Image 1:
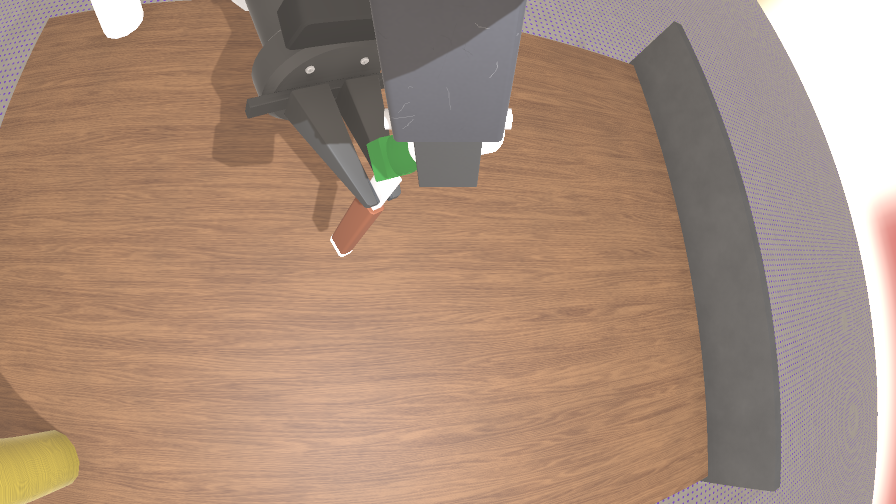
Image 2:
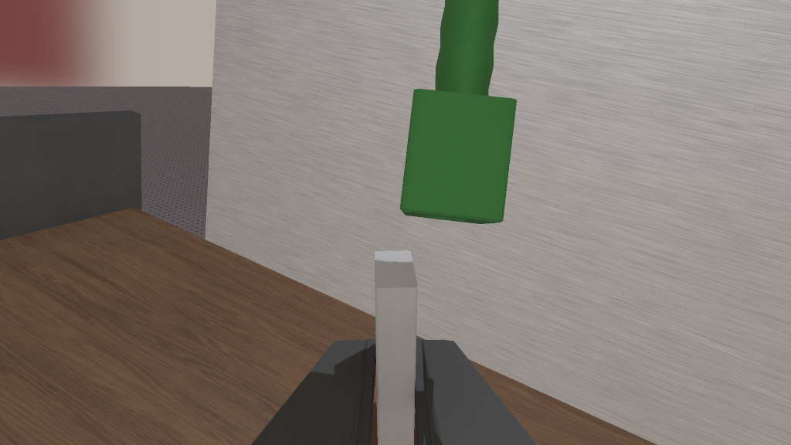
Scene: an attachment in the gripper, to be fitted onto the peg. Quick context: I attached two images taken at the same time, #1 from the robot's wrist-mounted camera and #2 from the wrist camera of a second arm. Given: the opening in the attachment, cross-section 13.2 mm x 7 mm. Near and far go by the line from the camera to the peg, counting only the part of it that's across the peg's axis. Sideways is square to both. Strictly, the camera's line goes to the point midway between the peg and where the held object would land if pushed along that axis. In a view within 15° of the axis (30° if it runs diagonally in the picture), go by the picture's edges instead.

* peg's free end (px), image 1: (391, 172)
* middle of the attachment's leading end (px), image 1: (382, 160)
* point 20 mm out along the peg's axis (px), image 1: (406, 151)
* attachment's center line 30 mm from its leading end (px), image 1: (410, 150)
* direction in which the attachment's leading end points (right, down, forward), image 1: [-0.52, -0.06, 0.85]
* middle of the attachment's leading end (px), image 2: (446, 218)
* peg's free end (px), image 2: (394, 267)
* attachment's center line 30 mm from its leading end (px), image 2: (470, 7)
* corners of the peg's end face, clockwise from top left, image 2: (374, 251), (410, 250), (418, 287), (375, 288)
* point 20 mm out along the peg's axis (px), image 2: (394, 139)
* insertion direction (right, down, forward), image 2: [0.00, 0.93, 0.36]
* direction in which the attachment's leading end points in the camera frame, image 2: [-0.12, 0.99, -0.02]
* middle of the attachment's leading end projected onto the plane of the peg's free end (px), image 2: (443, 279)
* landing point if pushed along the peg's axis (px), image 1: (376, 170)
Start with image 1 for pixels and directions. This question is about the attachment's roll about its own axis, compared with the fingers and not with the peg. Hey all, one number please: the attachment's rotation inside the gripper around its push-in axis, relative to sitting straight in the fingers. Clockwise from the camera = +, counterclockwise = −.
-31°
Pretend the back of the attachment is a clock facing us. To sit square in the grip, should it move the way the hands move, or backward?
It should move the way the hands move, 31°.
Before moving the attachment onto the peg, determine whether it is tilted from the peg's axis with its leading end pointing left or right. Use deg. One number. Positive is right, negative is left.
-15
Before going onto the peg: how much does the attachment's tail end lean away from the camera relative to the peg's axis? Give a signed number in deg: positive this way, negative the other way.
-18
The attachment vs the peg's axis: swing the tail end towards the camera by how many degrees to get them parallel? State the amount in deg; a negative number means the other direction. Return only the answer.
-18
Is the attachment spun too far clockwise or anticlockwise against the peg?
clockwise
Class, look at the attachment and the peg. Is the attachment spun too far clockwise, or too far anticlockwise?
clockwise
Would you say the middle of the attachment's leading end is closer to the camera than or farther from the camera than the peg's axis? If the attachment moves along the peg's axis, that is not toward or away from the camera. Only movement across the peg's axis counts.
closer
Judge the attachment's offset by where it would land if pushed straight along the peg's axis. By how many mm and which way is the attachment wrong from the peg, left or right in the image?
6.9 mm left
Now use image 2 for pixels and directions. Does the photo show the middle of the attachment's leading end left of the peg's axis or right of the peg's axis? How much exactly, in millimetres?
right, 7.4 mm
